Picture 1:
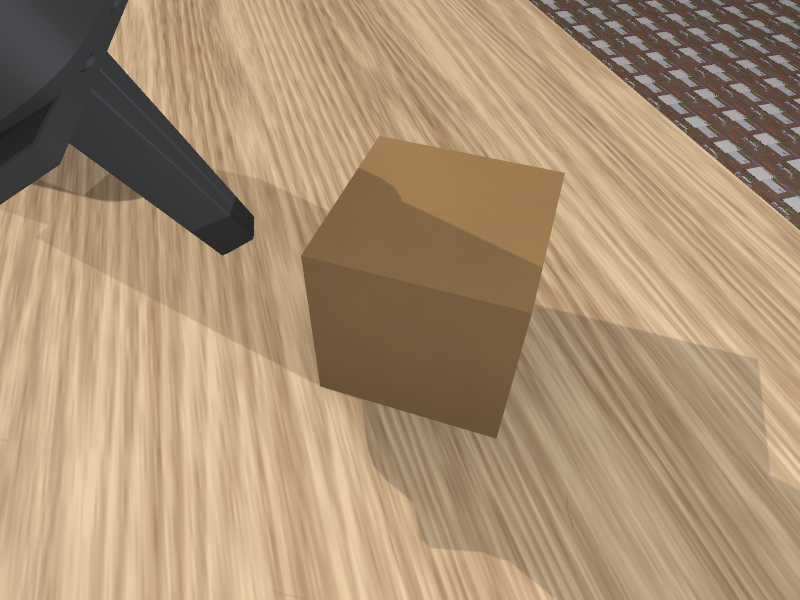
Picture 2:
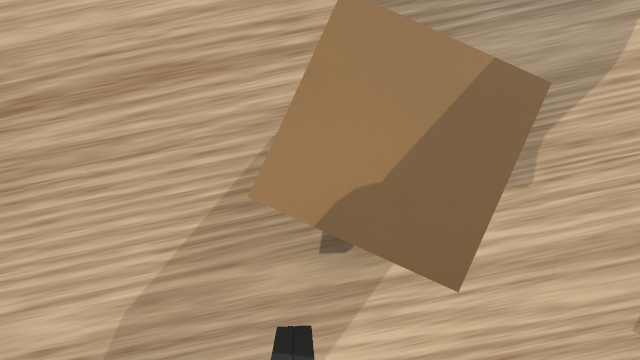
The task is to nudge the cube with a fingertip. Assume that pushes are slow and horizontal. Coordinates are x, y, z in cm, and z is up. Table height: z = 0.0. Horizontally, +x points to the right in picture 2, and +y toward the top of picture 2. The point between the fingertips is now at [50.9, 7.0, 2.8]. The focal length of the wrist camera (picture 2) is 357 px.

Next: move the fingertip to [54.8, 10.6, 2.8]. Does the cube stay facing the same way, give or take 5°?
No
